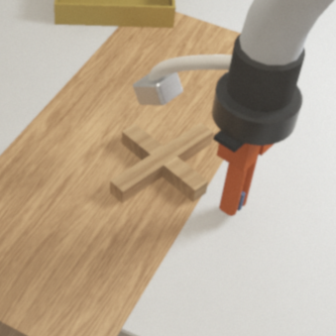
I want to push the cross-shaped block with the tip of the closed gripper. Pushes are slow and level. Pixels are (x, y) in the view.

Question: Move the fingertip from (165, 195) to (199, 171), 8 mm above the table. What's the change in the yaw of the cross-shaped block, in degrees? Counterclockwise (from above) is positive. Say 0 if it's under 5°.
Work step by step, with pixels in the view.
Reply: In the view, it goes mostly right.
The center of mass is at (163, 161).
The push's line passes below the center of mass.
Pushing right, below the center of mass, turns it counterclockwise.
Answer: 37
